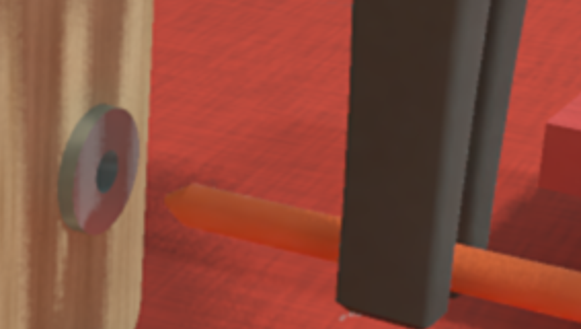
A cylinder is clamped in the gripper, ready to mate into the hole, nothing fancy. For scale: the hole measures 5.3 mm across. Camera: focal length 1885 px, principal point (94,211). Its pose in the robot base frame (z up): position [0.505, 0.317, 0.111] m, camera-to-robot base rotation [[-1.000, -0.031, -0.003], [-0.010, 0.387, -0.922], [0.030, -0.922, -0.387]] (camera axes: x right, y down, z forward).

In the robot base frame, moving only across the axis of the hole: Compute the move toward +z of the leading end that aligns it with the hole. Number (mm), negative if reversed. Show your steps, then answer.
Move toward the bottom of the picture ≈ -1.5 mm, along [0.21, 0.36, -0.91]
Move away from the viewer ≈ 1.7 mm, along [-0.46, -0.78, -0.42]
z: -1.5 × -0.91 + 1.7 × -0.42 = 0.7 mm
Answer: 0.7
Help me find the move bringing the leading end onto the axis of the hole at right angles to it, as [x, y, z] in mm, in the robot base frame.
[-1.1, -1.9, 0.6]
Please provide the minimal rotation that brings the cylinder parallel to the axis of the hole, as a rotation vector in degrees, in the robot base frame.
[0, -1, 0]
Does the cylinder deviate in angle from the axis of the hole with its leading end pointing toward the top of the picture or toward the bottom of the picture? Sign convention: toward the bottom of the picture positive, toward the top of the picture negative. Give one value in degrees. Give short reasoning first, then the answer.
Leading end at (166,199)
30 mm back along its center line: (411,257)
If it were straight, that would be at (411,261)
The difference has a component of 3.7 px toward the top of the picture
At about 9.32 px/mm, that's 3.7 / 9.32 = 0.4 mm
Its back end leans asin(0.4 / 30) = 1° that way, so its leading end points toward the bottom of the picture
Answer: 1
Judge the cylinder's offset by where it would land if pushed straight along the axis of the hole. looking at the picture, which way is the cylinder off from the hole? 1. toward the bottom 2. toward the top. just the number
1
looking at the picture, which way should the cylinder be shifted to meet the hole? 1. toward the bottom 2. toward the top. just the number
2
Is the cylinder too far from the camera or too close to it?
Too close to the camera, by 1.7 mm.
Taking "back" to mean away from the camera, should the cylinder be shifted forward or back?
back
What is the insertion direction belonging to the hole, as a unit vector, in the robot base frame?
[0.86, -0.51, 0.00]
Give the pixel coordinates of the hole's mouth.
(107,171)
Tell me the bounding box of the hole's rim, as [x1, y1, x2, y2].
[95, 149, 118, 193]
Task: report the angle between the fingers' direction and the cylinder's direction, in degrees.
89 deg
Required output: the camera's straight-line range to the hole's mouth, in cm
22.2 cm
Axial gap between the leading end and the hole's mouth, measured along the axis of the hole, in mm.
9.3 mm
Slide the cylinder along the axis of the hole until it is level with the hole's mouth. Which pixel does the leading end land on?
(97,182)
